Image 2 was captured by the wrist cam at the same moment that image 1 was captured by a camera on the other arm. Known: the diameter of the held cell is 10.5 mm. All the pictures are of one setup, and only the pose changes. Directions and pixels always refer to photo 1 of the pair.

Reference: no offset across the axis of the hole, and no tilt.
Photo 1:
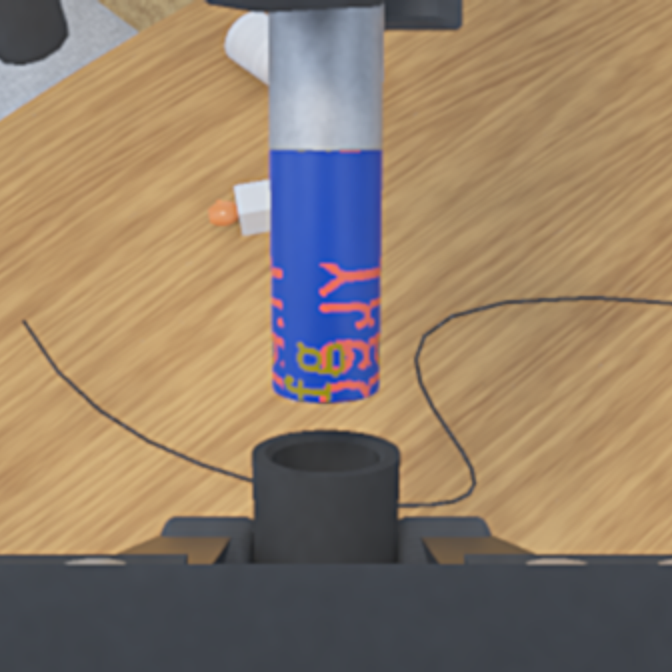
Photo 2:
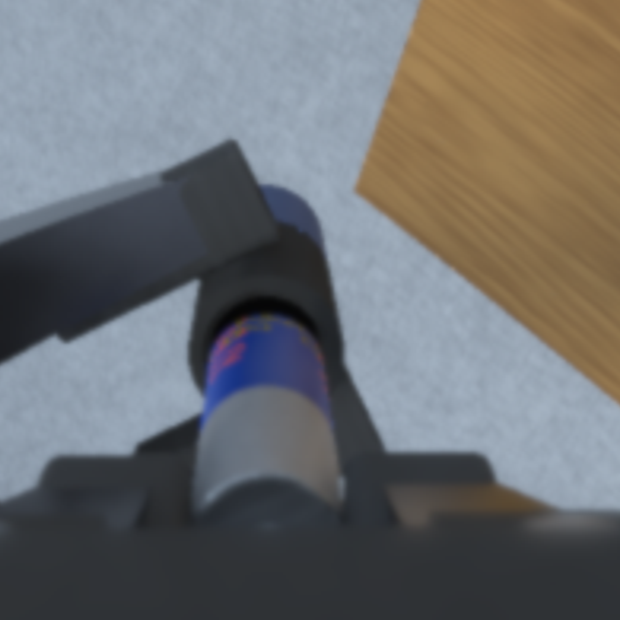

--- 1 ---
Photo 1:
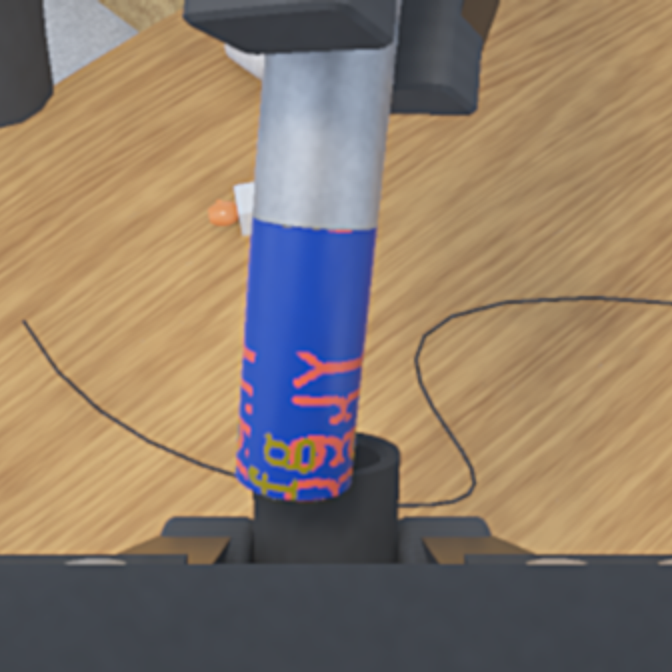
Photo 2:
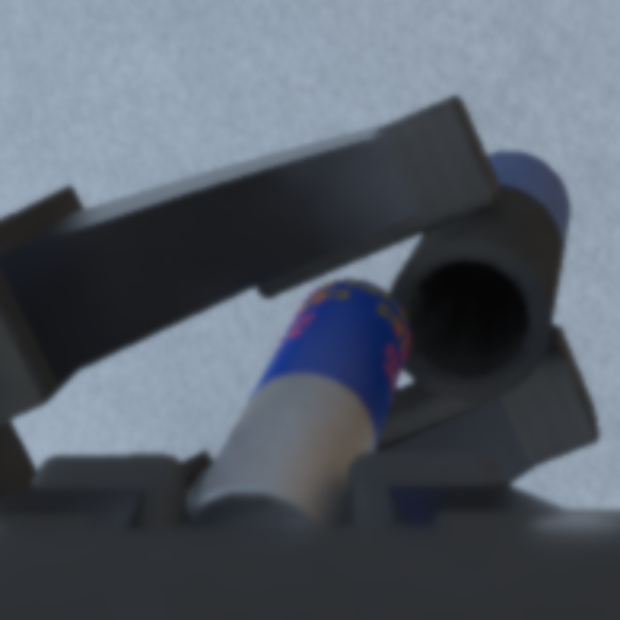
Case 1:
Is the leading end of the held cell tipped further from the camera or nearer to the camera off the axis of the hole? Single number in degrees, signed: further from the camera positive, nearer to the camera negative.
1.6
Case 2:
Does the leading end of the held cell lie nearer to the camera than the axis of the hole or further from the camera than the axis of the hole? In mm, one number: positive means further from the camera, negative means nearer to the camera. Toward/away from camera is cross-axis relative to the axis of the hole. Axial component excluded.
-10
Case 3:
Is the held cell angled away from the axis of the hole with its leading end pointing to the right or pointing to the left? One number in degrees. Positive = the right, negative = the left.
-5.0
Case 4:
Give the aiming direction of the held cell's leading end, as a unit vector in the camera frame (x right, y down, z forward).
[-0.09, 0.88, 0.46]

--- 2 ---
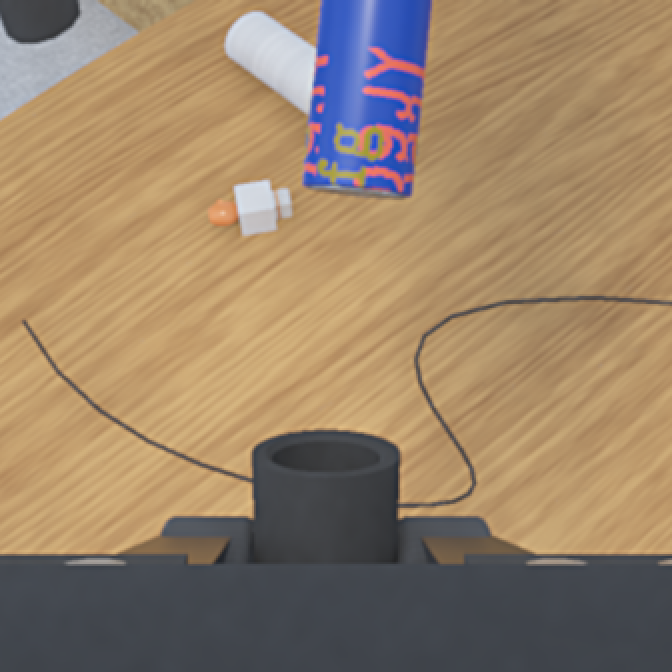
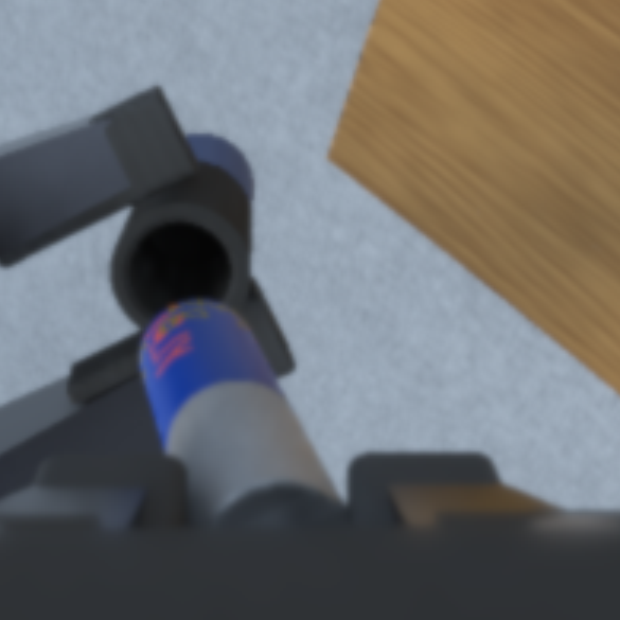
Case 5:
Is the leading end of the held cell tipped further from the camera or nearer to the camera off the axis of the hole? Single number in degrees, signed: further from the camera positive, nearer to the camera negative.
-7.6
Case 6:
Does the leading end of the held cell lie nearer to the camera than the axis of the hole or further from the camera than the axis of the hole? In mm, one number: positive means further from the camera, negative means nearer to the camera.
2
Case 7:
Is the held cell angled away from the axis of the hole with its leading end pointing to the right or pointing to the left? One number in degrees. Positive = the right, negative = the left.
-5.5
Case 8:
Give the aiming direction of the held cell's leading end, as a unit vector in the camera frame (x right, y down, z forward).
[-0.10, 0.94, 0.31]
